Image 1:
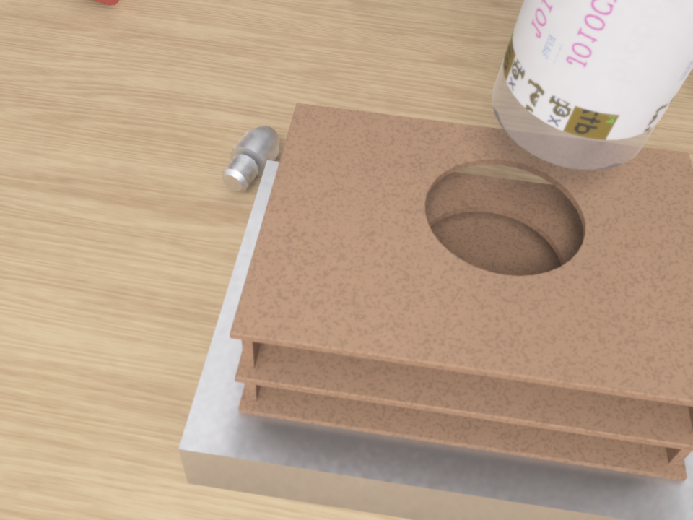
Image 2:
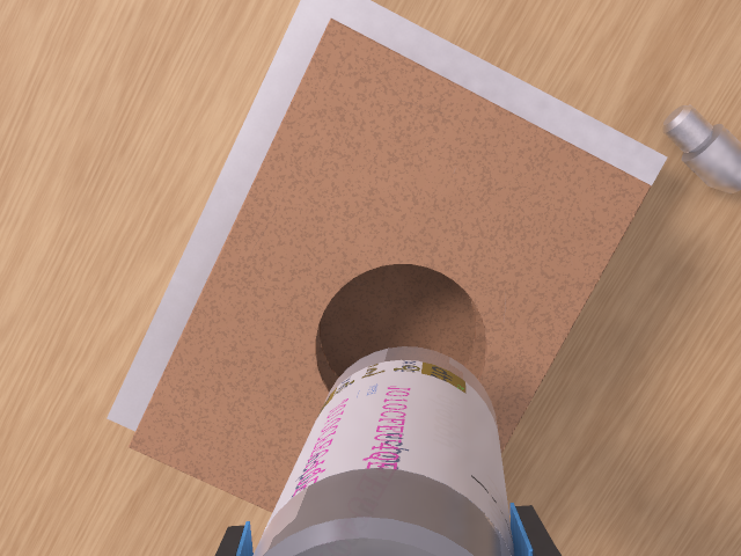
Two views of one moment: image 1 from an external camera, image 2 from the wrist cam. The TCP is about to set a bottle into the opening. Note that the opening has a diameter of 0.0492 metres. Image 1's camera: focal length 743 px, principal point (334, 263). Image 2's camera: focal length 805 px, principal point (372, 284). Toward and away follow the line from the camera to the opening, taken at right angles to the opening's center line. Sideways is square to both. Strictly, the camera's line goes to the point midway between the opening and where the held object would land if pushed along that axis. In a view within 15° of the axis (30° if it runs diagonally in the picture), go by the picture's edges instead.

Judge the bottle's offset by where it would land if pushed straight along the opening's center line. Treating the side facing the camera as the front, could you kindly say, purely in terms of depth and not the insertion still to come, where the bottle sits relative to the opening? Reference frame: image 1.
Behind it

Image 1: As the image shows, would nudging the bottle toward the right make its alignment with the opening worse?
Yes

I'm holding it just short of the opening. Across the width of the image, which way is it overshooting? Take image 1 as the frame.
To the right.

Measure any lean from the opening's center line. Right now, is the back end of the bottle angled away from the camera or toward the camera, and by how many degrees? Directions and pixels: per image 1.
Toward the camera, 4 degrees

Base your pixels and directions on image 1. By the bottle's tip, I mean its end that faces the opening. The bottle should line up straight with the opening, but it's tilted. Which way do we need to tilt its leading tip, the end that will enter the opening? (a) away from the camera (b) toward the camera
b

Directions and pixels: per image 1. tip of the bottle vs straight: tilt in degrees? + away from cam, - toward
+4°

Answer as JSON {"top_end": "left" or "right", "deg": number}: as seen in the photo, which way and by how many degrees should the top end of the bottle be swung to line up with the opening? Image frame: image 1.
{"top_end": "left", "deg": 5}

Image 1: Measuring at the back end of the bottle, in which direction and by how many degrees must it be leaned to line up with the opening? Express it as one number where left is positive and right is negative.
+5°
